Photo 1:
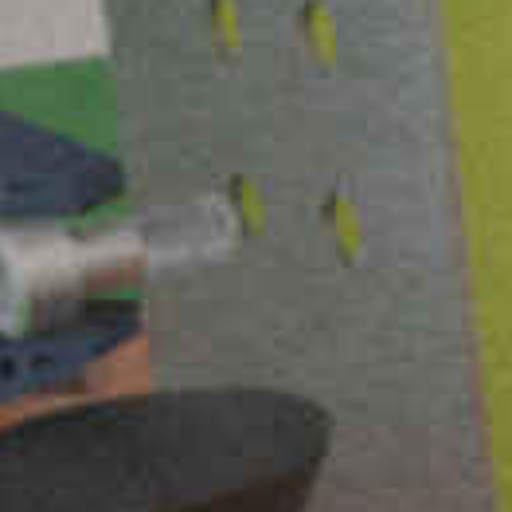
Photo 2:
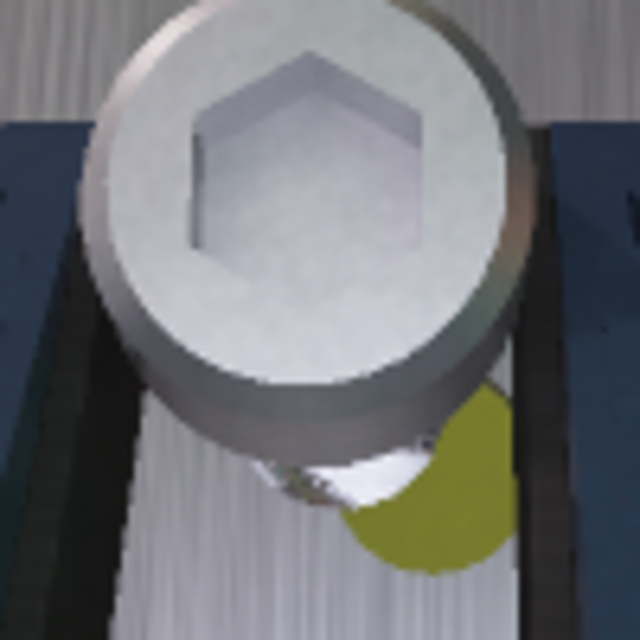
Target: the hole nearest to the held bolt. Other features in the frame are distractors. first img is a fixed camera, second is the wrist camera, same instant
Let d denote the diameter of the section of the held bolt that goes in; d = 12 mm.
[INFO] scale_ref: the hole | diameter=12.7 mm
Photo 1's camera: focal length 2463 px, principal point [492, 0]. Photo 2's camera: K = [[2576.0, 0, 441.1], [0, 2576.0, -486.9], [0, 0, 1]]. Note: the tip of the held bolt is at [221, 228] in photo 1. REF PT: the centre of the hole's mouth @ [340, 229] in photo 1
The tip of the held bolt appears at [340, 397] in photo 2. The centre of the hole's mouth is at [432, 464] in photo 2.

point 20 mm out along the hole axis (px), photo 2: [434, 394]
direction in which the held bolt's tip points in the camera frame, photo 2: [0.00, 0.51, 0.86]
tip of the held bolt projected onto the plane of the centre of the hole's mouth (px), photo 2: [350, 475]
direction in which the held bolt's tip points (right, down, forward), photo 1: [0.81, -0.16, 0.56]

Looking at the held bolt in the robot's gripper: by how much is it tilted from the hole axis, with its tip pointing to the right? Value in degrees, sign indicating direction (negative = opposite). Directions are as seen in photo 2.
0
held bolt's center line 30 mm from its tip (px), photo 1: [59, 268]
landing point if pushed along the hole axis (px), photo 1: [334, 200]
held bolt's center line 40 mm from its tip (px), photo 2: [308, 186]
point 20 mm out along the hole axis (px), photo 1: [239, 255]

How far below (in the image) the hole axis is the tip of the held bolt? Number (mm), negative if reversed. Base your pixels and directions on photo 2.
0.6

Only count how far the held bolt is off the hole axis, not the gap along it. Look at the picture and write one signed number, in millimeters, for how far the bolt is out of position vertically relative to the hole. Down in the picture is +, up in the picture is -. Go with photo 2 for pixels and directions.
+0.6 mm
